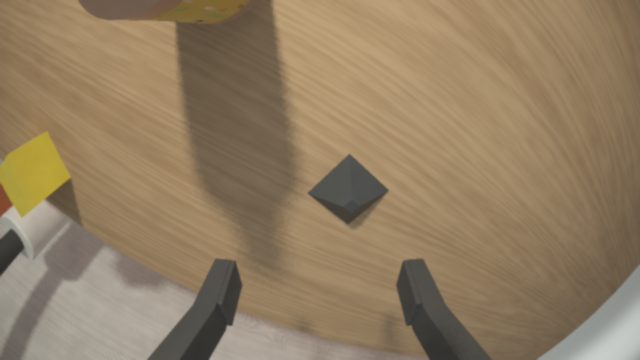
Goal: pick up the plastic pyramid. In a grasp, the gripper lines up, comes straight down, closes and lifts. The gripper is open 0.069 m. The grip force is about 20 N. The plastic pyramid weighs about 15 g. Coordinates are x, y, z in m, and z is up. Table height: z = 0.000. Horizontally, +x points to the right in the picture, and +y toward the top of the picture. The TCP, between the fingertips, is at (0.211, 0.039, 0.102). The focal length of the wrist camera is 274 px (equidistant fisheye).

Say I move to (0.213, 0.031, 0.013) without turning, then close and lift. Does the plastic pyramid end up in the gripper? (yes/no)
no
